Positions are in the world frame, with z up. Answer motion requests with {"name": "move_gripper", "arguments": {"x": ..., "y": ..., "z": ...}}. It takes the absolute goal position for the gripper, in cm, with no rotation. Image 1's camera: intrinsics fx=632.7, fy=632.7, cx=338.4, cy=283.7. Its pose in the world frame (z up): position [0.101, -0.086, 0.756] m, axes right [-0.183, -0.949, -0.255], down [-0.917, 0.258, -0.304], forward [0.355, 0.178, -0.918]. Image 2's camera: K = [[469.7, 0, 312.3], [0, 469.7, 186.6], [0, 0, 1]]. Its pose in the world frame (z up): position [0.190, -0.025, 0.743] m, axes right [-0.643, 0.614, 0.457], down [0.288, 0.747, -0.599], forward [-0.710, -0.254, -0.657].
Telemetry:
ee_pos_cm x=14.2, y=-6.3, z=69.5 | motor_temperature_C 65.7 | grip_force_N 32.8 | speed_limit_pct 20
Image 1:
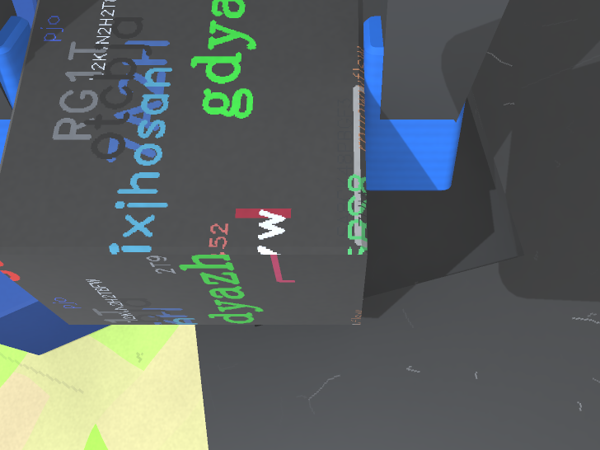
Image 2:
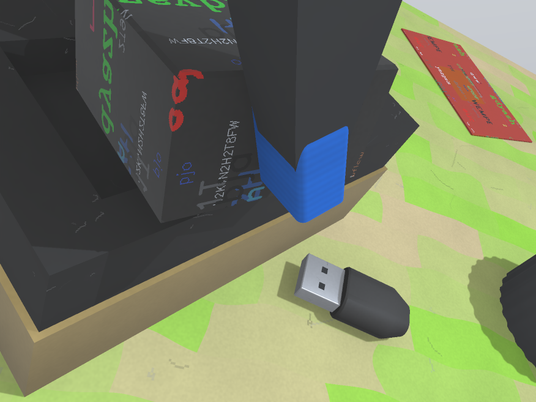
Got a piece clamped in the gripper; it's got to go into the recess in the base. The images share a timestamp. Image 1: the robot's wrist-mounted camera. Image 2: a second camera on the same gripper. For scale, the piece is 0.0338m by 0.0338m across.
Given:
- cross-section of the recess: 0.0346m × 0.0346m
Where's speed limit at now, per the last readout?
20%

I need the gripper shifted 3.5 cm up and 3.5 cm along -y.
{"name": "move_gripper", "arguments": {"x": 14.2, "y": -9.8, "z": 73.0}}
